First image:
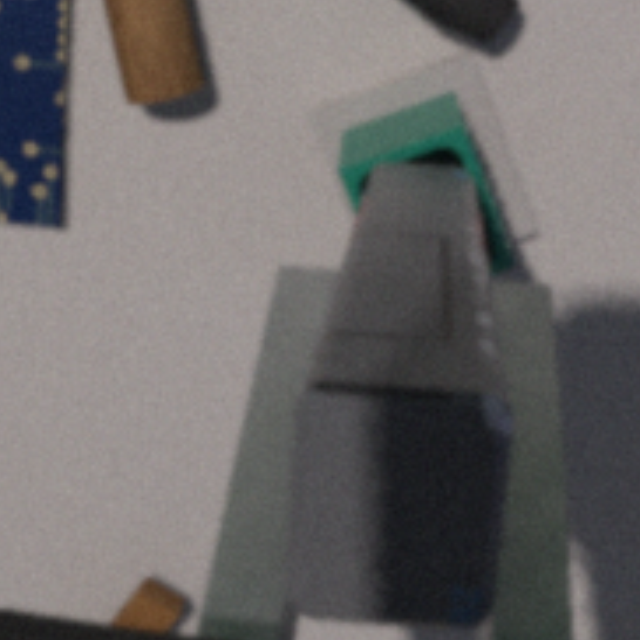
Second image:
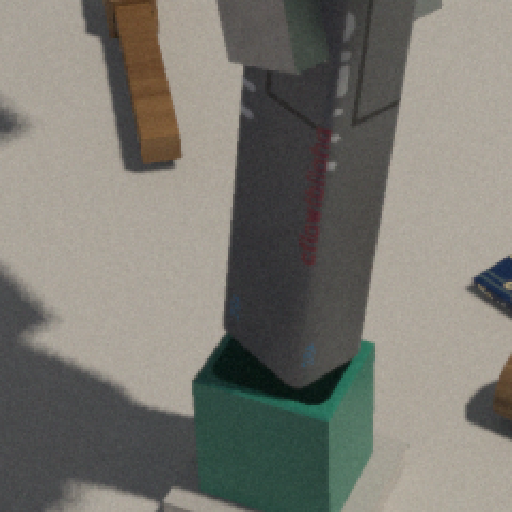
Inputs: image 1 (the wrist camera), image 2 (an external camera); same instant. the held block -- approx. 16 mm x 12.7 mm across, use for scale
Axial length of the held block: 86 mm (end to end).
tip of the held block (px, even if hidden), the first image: (418, 227)
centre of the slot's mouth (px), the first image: (427, 220)
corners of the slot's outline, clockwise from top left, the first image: (352, 178), (456, 140), (501, 261), (400, 297)
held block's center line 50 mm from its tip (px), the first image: (409, 344)
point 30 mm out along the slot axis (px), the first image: (436, 307)
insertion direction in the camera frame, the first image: [-0.01, -0.14, 0.99]
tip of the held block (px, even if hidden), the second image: (290, 340)
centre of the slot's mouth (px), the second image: (284, 360)
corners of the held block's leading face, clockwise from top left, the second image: (224, 327), (285, 293), (356, 353), (295, 389)
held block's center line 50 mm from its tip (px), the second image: (328, 29)
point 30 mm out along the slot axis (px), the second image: (279, 182)
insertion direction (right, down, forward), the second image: [0.05, 0.76, 0.64]
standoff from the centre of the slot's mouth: 2.8 mm
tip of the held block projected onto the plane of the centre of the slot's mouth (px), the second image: (290, 355)
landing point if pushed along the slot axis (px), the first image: (417, 220)

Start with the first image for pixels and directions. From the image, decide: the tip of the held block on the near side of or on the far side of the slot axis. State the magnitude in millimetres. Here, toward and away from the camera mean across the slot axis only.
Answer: near side, 0.1 mm

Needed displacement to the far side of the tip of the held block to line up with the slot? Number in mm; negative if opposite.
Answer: 0.1

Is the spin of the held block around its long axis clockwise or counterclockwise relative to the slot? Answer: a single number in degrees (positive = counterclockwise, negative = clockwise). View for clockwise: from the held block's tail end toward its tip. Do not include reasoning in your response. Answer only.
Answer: -24.4

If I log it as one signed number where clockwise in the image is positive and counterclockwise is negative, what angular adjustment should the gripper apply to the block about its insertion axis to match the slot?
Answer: -24.4°

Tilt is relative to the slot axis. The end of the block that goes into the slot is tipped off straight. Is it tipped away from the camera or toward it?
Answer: away

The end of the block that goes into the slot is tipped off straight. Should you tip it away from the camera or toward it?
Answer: toward

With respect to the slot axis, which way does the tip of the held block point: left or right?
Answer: right

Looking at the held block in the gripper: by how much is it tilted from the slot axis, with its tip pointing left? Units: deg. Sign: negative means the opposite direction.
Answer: -1.6

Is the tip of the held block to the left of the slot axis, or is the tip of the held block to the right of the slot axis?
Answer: left

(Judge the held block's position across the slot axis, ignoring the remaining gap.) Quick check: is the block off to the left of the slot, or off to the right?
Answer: It's off to the left.
